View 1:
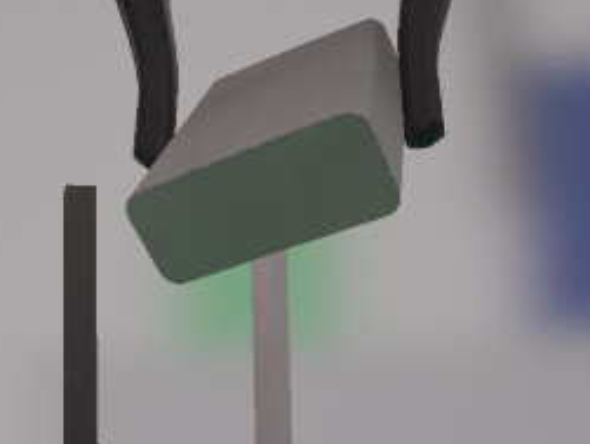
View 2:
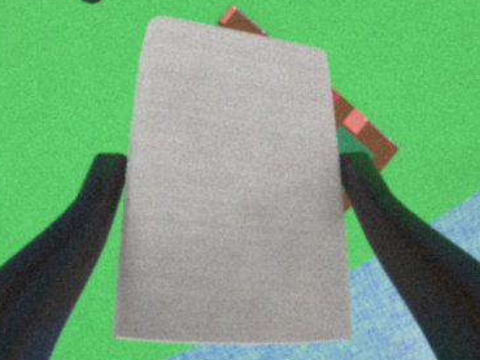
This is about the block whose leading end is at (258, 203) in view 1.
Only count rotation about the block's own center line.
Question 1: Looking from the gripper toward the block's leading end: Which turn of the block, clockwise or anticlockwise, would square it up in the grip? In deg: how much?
anticlockwise, 16.2°
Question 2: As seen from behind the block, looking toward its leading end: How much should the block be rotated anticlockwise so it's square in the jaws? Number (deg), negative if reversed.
16.2
